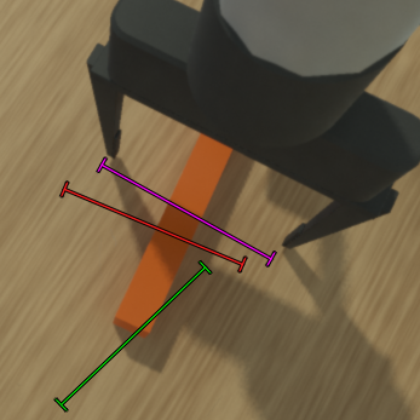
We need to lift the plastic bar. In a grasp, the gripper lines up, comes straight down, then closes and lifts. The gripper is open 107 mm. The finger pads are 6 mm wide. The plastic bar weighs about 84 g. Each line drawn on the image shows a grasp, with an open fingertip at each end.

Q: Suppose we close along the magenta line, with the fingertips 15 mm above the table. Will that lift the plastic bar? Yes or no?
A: Yes
